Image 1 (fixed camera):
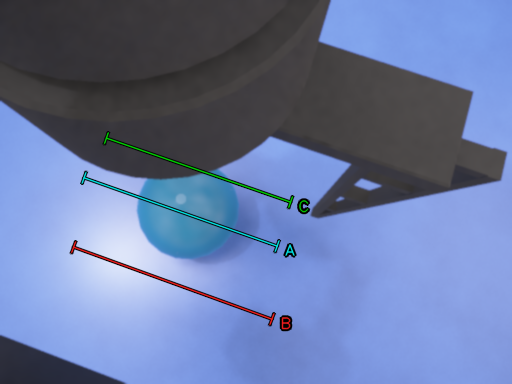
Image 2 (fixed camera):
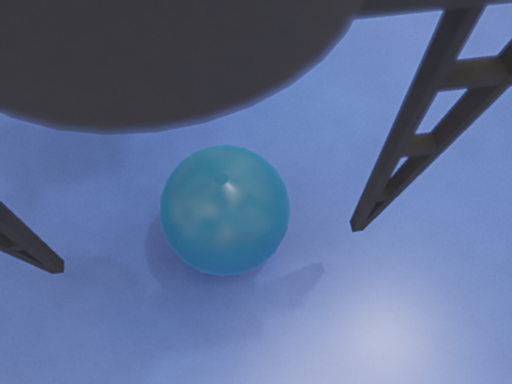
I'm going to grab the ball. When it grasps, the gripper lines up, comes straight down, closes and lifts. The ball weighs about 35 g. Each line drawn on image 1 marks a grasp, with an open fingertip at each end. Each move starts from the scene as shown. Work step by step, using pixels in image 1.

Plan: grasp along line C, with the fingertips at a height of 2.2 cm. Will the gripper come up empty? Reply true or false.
Open fingertips: (106, 138) and (290, 202)
Way in: clear.
The fingers overlap it by 1.7 cm from their tips.
They only catch its edge, so the first finger pushes it aside.
Answer: true

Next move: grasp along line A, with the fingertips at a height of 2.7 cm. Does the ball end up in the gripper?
Open fingertips: (84, 177) and (277, 246)
Way in: clear.
The fingers overlap it by 2.1 cm from their tips.
Width at the pads: 4.6 cm
Once gripped, the pads press on it about 10° from head-on.
Weight: about 35 g
Center of mass: (188, 208), 0.3 cm horizontally from the middle of where it's gripped
The pads can hold that.
Answer: Yes
